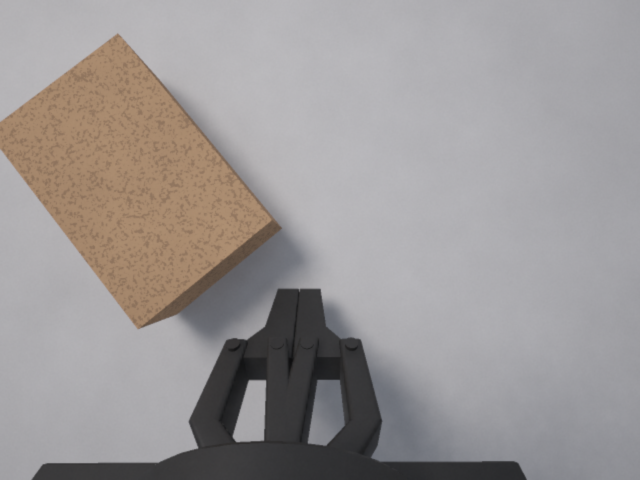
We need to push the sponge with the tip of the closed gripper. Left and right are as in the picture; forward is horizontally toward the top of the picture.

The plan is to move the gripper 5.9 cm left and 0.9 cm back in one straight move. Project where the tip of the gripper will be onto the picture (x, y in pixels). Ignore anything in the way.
(171, 318)

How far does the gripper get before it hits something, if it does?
About 4.3 cm

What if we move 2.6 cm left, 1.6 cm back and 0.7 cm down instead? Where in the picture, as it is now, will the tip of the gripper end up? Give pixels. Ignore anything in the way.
(246, 331)

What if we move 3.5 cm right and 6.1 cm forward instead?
(374, 170)
